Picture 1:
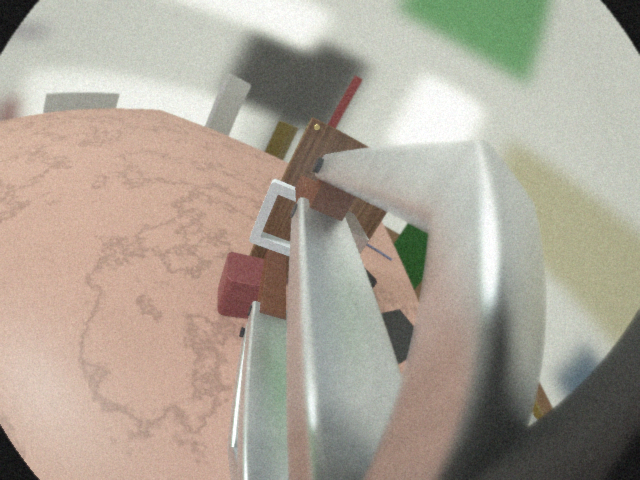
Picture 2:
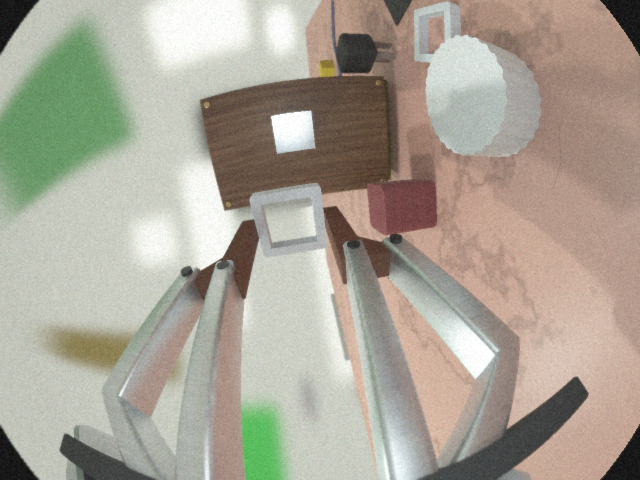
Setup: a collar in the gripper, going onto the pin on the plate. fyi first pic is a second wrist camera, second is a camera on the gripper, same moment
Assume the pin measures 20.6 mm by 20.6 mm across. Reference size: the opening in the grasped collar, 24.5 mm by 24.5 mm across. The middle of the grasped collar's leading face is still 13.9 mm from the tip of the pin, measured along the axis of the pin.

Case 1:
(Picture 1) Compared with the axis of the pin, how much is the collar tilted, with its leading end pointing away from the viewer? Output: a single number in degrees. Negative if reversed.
0.1
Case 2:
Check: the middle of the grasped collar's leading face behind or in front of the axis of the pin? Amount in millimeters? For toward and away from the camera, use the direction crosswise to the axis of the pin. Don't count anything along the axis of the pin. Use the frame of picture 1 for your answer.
33.1 mm in front
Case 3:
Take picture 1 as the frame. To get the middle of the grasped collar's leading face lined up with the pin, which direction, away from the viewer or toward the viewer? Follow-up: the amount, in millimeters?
33.1 mm away
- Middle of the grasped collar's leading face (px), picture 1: [291, 220]
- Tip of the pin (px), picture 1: [347, 247]
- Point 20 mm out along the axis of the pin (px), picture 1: [354, 265]
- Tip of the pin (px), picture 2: [293, 132]
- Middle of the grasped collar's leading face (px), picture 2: [290, 218]
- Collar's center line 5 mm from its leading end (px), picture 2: [290, 222]
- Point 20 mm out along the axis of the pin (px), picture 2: [294, 134]
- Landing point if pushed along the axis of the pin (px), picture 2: [289, 208]
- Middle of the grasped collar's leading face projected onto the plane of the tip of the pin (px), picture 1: [291, 210]
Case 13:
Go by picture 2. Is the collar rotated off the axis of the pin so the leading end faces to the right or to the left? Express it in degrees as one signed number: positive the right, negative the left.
1.0
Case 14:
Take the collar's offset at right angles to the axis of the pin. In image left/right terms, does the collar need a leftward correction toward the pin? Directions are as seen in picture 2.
No
